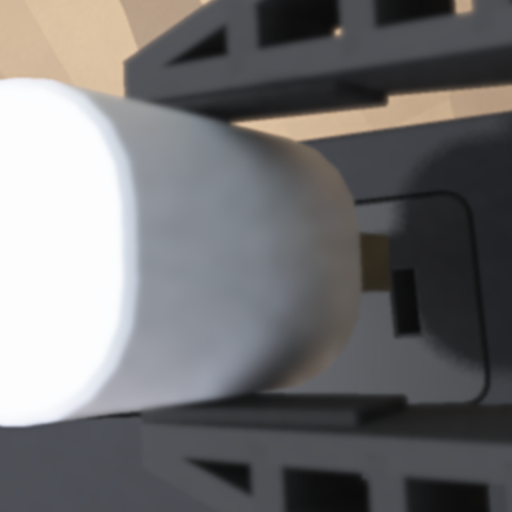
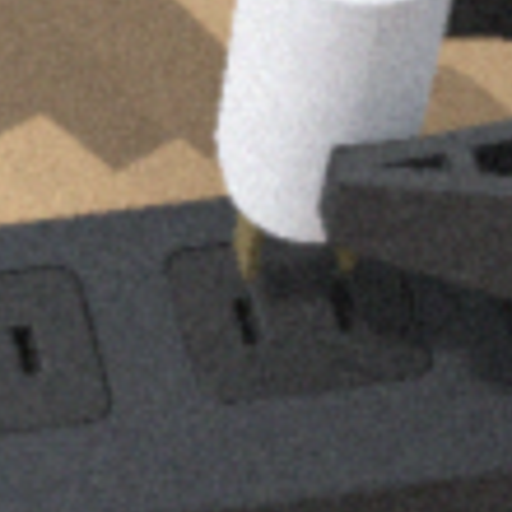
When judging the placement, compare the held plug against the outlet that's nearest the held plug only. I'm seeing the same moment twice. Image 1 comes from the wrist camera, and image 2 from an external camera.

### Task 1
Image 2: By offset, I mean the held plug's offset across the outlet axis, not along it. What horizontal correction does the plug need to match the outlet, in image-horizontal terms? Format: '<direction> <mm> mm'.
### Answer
right 2.1 mm
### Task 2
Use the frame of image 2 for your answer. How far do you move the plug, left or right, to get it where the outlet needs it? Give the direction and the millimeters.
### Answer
2.1 mm right
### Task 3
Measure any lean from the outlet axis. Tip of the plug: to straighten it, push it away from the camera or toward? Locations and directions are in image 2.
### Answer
Away
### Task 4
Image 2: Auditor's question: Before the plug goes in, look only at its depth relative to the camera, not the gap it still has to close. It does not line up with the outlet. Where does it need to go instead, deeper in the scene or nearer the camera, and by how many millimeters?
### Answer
Nearer the camera, 4.4 mm
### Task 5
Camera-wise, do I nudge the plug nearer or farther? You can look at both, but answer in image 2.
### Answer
nearer
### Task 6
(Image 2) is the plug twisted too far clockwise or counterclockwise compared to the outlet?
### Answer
clockwise
